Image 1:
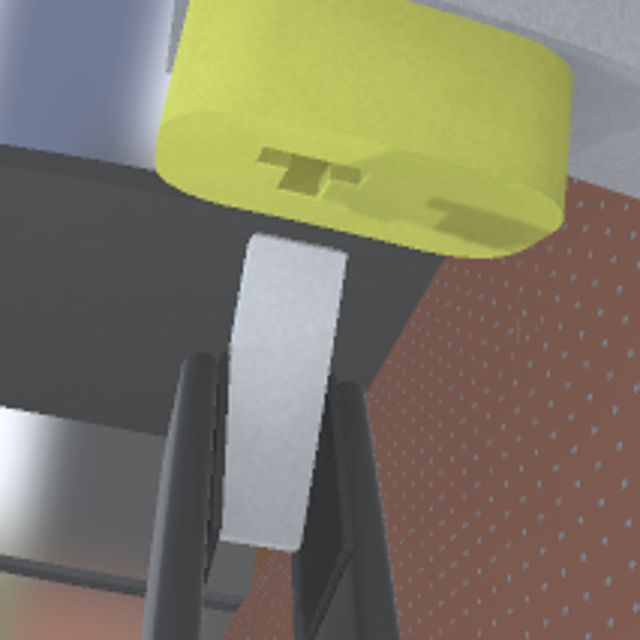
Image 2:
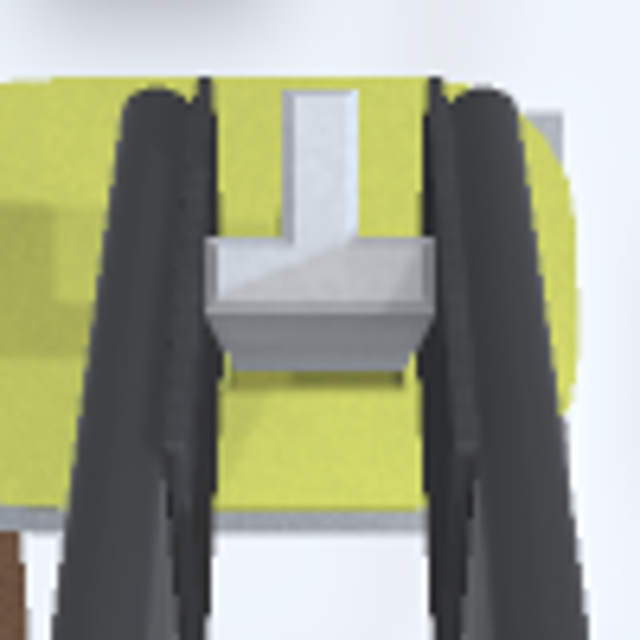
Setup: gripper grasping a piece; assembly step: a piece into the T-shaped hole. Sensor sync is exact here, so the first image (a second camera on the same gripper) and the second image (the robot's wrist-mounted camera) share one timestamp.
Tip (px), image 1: (292, 252)
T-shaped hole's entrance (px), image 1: (307, 178)
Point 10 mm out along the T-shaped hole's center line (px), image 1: (294, 248)
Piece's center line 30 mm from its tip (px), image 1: (253, 484)
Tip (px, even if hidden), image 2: (320, 288)
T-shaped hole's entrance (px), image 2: (314, 300)
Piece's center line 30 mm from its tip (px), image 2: (320, 220)
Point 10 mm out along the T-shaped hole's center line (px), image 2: (315, 283)
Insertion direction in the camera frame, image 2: [-0.01, 0.11, 0.99]
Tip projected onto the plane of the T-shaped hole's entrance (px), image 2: (318, 306)
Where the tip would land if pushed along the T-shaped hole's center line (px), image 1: (305, 176)
